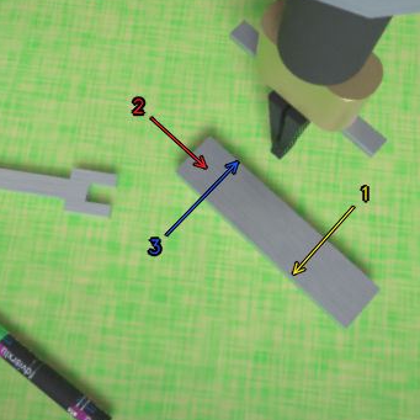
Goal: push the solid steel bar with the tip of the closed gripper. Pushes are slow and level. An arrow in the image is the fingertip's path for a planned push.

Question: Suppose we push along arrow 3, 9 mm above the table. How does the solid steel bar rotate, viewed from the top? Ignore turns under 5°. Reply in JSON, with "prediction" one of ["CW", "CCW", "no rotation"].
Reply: {"prediction": "CW"}
